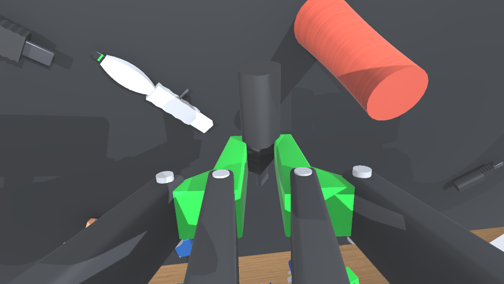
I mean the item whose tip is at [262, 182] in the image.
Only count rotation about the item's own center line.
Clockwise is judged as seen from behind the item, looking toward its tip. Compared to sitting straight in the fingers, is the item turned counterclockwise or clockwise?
Clockwise
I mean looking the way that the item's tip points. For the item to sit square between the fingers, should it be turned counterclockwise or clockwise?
Counterclockwise
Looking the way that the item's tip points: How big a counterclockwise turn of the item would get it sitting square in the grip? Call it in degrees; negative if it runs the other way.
30
